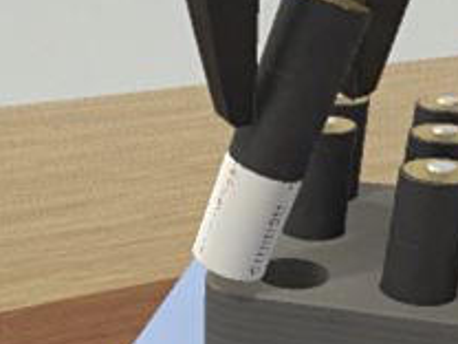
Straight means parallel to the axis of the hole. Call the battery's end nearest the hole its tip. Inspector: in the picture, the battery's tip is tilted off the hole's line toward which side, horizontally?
Left

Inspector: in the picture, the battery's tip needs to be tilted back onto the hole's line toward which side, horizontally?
Right

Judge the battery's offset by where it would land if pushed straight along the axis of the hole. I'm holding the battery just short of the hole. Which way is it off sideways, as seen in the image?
Left.

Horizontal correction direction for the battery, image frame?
right

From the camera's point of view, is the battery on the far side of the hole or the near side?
The near side

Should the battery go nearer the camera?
No
